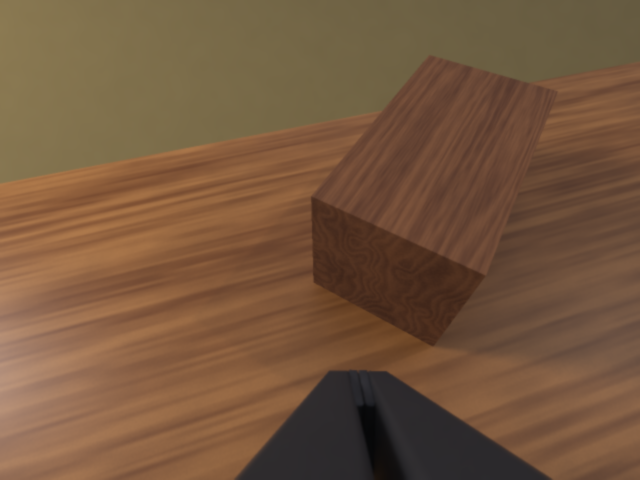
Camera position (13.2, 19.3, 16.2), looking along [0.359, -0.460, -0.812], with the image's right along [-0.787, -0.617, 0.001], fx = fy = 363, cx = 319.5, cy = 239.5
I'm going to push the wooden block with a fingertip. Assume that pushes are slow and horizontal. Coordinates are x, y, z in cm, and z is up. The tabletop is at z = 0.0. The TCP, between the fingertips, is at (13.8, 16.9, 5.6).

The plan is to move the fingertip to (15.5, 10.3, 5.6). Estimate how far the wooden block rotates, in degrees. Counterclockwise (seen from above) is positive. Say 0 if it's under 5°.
0

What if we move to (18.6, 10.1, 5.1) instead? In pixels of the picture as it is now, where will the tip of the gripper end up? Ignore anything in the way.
(354, 191)

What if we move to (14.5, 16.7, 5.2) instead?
(339, 379)

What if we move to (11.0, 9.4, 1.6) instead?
(502, 317)

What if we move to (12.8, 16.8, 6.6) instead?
(396, 416)

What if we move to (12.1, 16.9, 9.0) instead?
(446, 419)

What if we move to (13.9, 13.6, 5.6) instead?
(414, 310)

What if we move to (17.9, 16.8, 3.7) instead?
(259, 334)
